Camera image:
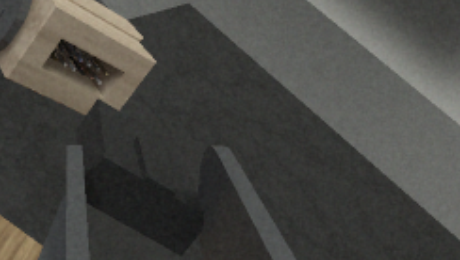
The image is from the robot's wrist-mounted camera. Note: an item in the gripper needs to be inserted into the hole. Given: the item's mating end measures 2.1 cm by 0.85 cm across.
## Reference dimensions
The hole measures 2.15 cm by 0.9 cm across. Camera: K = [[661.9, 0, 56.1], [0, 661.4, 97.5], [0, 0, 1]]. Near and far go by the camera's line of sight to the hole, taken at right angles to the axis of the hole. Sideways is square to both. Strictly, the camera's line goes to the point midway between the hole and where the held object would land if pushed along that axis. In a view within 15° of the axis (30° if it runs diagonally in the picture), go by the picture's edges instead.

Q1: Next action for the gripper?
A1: Tilt the item's rear end 9 degrees to the right and 19 degrees further from the camera, pivoting on its leading end. Roll it 2 degrees clockwise, as seen from its rear end. Move the item 0.7 mm to the right and 1.8 mm further from the camera. Then slide it straight in.

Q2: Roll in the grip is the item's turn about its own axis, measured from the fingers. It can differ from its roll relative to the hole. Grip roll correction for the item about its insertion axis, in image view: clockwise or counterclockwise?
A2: counterclockwise

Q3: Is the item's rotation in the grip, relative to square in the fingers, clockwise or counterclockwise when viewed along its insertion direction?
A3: Clockwise
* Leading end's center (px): (127,137)
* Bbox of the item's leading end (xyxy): [76, 97, 179, 176]
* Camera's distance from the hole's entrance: 17.0 cm
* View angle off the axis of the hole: 36 degrees
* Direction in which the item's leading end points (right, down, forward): [0.01, -0.35, 0.94]
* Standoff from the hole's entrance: 32.3 mm
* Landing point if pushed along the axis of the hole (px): (78,66)
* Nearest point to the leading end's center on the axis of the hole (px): (133,140)
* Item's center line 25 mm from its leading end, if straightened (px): (180,213)
